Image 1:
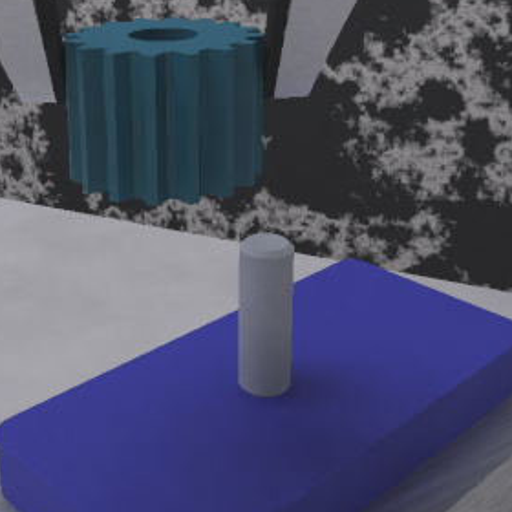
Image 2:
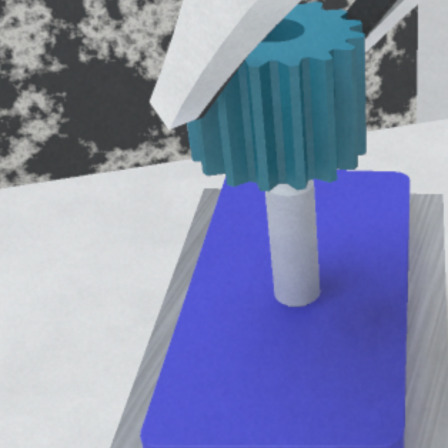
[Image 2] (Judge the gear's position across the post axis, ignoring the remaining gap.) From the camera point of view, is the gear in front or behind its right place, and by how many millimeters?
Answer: In front, 29.5 mm
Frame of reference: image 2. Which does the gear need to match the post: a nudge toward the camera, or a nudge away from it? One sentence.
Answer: It needs a nudge away from the camera.
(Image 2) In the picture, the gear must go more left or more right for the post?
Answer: More right
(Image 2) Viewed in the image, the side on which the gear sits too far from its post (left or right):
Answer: Left
